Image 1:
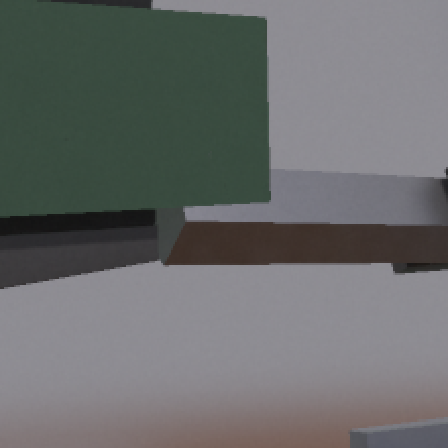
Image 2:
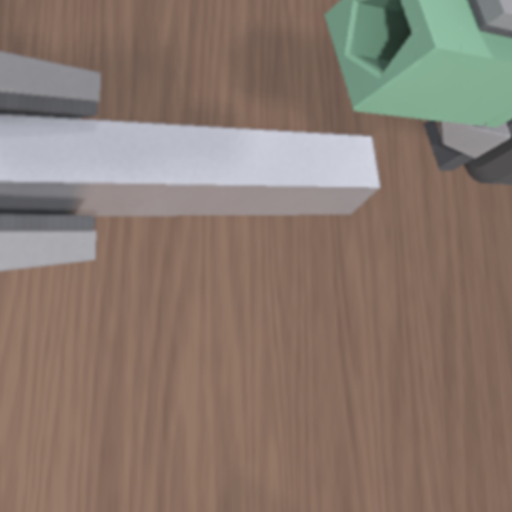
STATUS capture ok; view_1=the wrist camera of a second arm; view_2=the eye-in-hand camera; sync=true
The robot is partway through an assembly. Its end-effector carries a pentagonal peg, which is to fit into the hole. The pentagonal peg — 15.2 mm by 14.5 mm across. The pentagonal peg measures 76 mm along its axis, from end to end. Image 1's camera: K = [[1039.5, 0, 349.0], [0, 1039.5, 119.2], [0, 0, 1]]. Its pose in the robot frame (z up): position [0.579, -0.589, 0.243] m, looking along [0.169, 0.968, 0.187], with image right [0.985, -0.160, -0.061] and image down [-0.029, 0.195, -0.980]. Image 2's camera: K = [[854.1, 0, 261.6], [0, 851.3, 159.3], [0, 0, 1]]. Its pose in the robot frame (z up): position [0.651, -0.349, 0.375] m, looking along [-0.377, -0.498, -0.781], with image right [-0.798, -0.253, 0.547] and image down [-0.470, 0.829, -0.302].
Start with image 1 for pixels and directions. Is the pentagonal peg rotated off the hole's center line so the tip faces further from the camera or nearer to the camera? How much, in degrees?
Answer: further, 0.8 degrees
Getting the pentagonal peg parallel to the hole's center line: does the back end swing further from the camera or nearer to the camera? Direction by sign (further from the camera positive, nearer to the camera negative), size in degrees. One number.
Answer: 0.8
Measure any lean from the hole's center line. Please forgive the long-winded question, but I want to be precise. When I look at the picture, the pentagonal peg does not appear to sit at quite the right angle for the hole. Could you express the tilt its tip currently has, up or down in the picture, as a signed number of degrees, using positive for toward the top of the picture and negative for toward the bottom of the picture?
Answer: +4.2°
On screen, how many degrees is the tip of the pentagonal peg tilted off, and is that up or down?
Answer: 4.2°, up
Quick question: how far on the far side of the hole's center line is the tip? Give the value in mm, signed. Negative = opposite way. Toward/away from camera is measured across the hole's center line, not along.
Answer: 22.9
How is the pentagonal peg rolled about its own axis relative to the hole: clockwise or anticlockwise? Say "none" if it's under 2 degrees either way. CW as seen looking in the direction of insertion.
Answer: clockwise
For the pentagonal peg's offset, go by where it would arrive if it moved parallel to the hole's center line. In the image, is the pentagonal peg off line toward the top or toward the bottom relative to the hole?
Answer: Toward the bottom
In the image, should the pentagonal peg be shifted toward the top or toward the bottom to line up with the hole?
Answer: Toward the top
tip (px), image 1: (162, 211)
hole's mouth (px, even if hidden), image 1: (224, 113)
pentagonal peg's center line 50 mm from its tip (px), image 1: (415, 217)
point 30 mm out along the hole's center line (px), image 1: (398, 114)
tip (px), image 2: (352, 171)
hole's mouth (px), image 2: (376, 30)
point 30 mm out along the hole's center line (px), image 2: (247, 3)
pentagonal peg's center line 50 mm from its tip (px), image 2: (100, 163)
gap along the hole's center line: 2.4 mm
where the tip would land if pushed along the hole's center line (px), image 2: (362, 171)
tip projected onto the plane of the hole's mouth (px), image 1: (147, 212)
